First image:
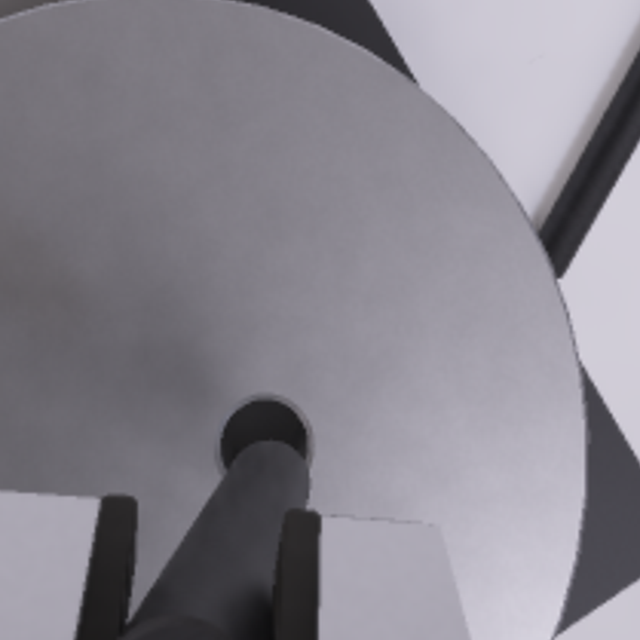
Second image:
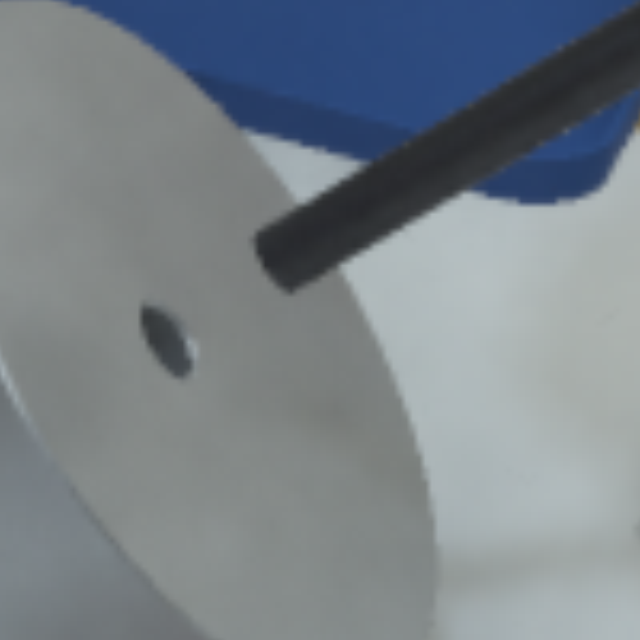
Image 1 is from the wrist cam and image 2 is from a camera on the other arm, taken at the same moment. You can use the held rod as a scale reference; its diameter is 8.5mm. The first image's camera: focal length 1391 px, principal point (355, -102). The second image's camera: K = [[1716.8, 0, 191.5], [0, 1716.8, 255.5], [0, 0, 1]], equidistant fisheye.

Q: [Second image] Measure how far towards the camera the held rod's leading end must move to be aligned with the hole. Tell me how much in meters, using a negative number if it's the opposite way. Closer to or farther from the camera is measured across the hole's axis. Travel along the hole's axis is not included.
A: -0.0001
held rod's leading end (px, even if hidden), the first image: (269, 483)
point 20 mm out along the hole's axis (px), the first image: (268, 474)
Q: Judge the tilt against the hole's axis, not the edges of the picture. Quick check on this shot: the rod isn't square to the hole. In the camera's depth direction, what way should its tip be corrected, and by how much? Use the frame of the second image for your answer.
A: Away from the camera, 5°
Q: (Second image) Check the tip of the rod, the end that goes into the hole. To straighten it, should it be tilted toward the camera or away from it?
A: Away from it
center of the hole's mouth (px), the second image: (169, 339)
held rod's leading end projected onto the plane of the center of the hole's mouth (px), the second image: (163, 330)
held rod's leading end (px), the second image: (271, 264)
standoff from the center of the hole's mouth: 0.0169 m
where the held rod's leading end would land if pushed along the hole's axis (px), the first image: (265, 459)
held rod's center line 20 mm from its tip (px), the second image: (413, 179)
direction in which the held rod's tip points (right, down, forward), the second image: [-0.81, 0.49, 0.33]
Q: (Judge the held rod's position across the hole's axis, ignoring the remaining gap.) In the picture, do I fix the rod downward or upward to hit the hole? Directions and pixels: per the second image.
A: Fix it downward in the picture.
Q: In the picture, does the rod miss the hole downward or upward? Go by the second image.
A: It misses upward in the picture.
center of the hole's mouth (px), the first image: (264, 446)
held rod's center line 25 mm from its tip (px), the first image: (248, 530)
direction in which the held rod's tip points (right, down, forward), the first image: [0.01, 0.25, 0.97]
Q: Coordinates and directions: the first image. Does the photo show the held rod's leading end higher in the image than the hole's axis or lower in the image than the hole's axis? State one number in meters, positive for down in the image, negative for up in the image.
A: 0.0014
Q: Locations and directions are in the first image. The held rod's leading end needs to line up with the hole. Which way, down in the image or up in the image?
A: up
